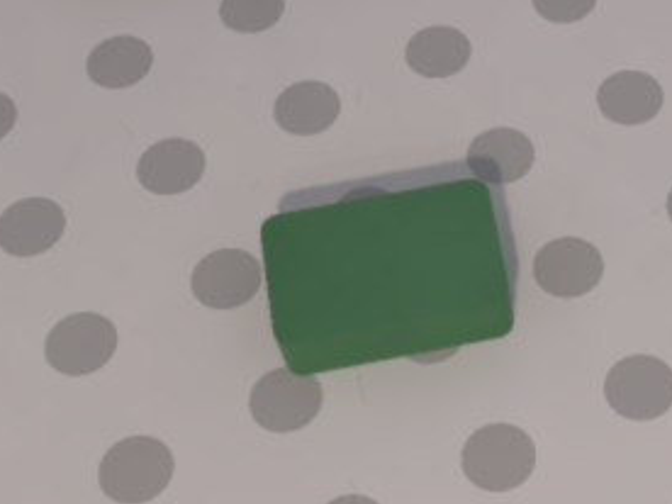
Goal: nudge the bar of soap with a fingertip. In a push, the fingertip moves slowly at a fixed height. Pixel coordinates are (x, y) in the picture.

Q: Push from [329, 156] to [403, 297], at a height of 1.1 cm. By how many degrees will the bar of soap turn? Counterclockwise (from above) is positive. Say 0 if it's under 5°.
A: 0
